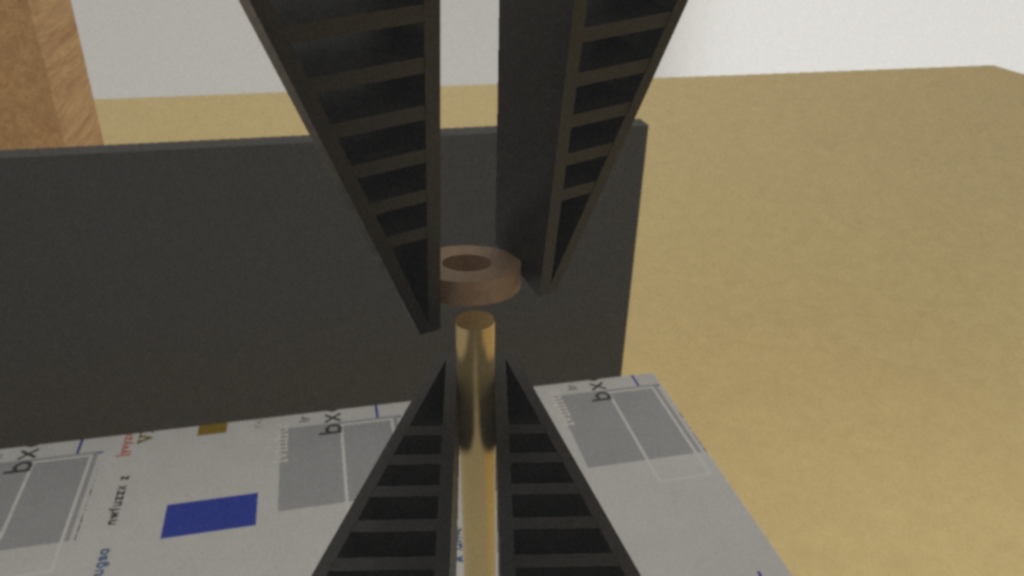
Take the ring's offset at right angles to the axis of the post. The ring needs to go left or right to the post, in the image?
Right

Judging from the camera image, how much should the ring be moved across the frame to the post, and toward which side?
1 mm toward the right

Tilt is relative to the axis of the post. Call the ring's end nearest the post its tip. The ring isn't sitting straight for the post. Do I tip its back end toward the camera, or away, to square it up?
Toward

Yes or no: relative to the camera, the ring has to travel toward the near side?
Yes
